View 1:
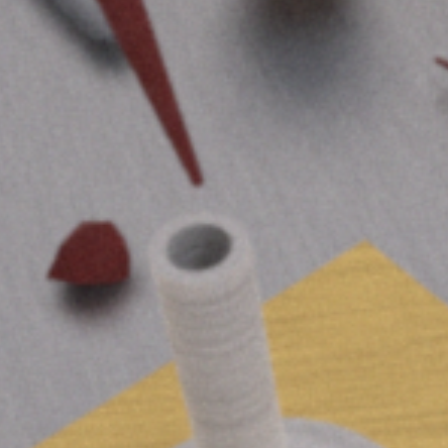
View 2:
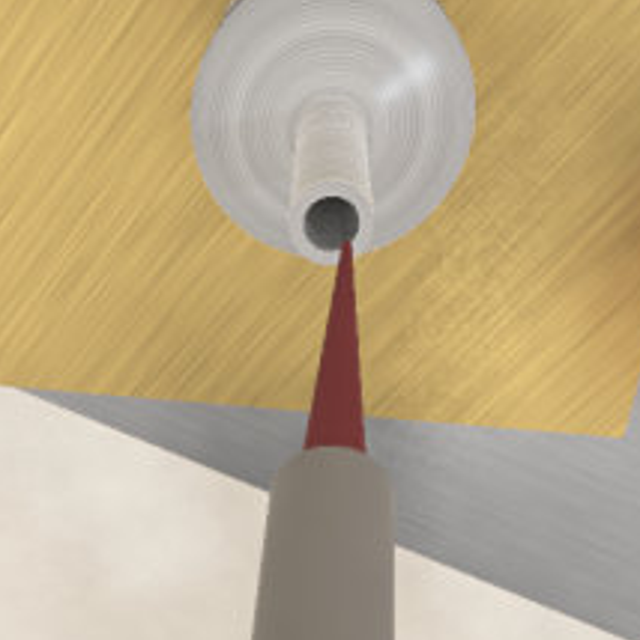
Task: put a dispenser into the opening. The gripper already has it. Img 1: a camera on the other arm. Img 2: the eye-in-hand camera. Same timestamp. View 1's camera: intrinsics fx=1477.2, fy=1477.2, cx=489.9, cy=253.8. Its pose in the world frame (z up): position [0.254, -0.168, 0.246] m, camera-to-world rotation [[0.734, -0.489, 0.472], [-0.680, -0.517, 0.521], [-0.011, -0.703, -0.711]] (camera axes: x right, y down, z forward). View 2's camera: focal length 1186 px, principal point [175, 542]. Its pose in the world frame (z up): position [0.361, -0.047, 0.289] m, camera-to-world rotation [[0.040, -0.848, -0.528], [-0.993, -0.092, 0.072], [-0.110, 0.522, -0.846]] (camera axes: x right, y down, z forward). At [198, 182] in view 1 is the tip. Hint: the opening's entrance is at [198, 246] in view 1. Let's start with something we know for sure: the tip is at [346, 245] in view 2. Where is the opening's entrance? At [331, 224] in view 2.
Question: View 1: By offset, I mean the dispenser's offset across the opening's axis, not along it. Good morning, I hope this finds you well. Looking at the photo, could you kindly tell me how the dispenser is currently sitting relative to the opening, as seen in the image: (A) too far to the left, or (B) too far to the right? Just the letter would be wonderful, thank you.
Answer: B

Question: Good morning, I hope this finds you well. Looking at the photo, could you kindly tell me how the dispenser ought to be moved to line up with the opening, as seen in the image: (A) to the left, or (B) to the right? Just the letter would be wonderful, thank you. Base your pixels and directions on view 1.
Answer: A
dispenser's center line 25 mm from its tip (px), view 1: [126, 15]
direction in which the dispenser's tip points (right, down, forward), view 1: [0.14, 0.63, 0.76]
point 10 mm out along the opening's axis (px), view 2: [331, 245]

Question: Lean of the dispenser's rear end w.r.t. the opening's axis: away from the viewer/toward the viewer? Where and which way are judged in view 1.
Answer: toward
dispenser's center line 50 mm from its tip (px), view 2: [333, 469]
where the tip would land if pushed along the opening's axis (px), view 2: [345, 221]
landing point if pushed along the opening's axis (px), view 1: [212, 253]
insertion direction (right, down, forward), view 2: [0.11, -0.52, 0.85]

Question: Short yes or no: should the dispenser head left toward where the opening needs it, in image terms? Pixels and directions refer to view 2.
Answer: Yes

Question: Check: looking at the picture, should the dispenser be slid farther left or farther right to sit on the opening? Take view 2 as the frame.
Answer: Farther left

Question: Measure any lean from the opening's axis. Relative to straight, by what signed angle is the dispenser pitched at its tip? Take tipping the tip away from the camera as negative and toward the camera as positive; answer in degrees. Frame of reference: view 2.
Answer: +8°

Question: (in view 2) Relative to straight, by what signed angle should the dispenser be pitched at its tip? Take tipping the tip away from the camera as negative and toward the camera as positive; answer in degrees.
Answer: -8°
